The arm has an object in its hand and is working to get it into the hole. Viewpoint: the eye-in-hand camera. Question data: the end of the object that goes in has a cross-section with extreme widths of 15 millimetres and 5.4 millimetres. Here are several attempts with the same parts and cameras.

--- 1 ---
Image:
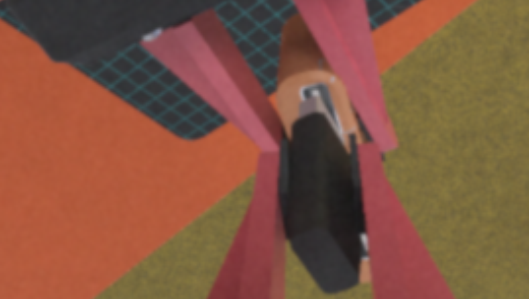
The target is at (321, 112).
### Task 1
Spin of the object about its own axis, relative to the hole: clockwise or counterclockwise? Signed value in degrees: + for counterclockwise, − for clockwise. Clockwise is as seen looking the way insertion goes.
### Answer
+11

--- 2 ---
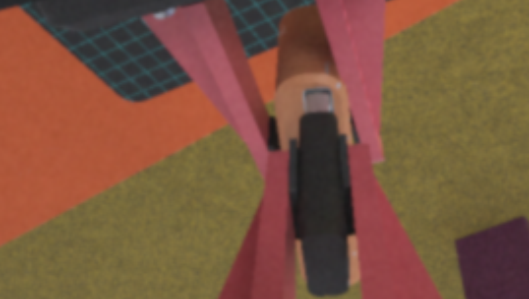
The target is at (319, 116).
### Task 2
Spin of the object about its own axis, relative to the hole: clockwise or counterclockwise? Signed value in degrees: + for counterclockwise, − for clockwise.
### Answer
0

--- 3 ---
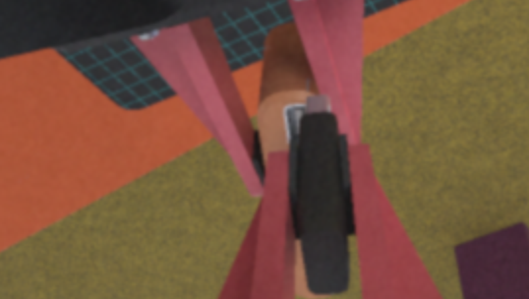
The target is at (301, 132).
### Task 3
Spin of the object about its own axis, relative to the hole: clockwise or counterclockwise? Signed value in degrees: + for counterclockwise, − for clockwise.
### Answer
+1

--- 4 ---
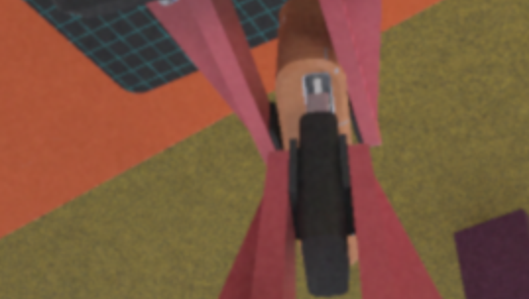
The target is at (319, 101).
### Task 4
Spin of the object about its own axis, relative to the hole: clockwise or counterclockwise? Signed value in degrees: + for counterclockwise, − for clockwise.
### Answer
0

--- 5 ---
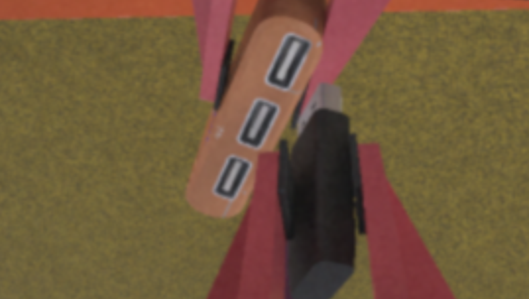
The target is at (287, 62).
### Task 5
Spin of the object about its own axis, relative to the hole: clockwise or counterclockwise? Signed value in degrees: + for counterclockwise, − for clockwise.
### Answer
0
